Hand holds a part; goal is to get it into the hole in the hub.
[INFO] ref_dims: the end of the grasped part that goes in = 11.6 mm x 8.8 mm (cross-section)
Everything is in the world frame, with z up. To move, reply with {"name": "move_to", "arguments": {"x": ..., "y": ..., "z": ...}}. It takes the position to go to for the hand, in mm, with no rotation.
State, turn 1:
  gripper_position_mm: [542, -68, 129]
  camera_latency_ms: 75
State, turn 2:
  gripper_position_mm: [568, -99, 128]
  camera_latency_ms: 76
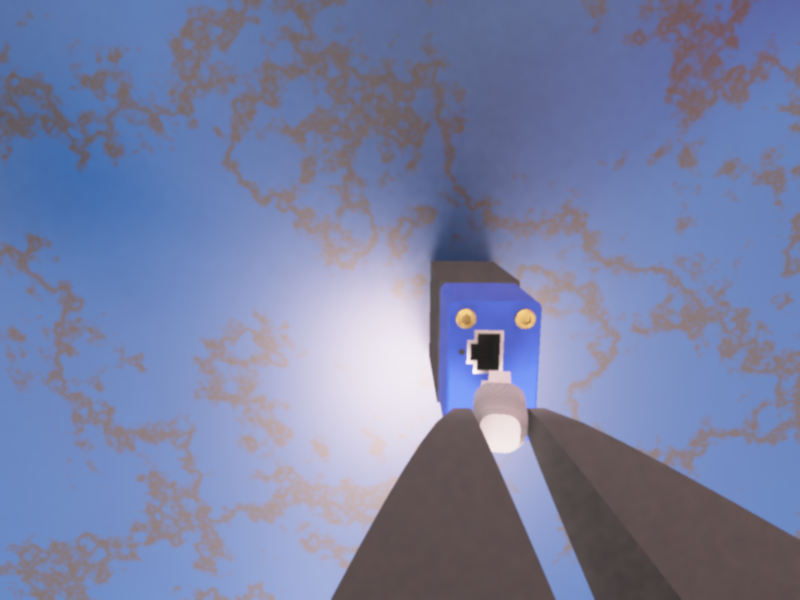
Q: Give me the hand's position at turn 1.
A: [542, -68, 129]
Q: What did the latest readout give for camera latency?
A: 76 ms
